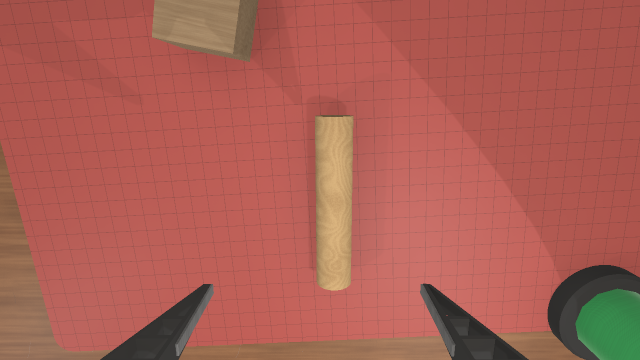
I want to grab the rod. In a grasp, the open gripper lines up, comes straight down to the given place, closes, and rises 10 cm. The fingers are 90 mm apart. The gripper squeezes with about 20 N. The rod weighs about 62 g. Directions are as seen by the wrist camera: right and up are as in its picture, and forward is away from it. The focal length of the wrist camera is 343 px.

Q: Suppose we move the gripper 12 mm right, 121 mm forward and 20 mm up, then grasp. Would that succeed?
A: No

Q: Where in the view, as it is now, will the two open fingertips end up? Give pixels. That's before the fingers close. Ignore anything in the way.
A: (276, 214) and (390, 214)

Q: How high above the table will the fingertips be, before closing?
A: 33 mm

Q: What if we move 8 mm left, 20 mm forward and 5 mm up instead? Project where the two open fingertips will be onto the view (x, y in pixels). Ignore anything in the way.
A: (209, 265) and (391, 265)

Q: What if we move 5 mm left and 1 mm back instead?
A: (201, 289) and (409, 289)
